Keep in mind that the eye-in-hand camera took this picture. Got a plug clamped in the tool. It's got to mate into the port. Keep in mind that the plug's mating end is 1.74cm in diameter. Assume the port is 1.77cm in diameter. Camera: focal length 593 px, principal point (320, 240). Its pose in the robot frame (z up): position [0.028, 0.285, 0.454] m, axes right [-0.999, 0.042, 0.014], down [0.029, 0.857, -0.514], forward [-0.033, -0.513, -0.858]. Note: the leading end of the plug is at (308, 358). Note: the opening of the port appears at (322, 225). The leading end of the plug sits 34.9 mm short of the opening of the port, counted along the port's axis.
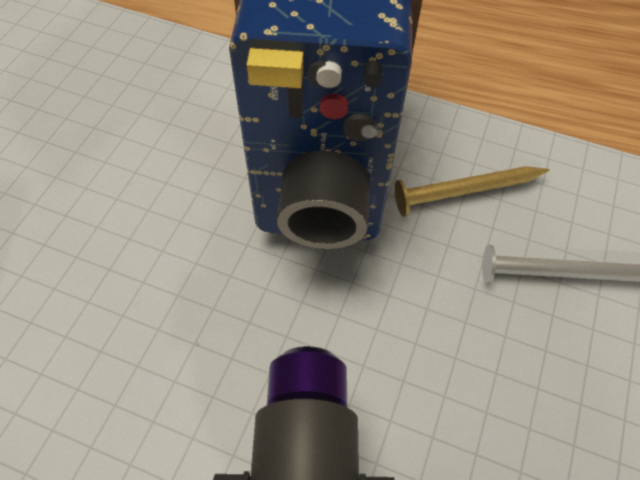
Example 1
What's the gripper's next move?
Swing the plug's rear end 3.4 degrees left and 6.0 degrees away from the camera, pivoting on its tip. Move the plug 1.1 mm towards the camera. Then guide it straight in.
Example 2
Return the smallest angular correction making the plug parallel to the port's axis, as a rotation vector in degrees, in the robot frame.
[-6, 1, -4]
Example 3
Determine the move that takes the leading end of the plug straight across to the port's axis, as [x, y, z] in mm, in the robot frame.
[-0.3, 0.0, 1.1]
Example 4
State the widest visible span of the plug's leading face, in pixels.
53 px
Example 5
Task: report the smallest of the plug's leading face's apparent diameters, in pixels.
23 px
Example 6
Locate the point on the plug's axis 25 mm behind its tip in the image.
(304, 472)
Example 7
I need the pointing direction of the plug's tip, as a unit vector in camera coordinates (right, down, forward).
[0.02, -0.80, 0.60]
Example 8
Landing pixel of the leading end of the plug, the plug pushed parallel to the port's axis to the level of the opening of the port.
(320, 228)
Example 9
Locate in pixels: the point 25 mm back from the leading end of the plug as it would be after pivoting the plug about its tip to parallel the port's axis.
(297, 475)
